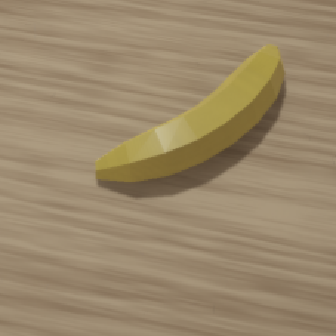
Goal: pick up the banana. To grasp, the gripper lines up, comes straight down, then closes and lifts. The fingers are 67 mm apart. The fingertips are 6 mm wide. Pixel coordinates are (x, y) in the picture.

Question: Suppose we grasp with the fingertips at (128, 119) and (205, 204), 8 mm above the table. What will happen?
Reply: It's held firmly, and lifts cleanly.
